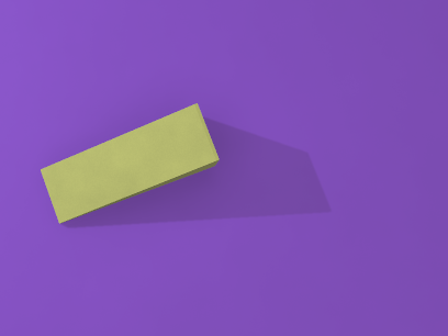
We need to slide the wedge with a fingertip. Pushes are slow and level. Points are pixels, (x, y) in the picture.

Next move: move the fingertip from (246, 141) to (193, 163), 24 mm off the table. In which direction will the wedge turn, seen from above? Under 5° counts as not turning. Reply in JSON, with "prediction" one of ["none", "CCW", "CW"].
{"prediction": "CW"}
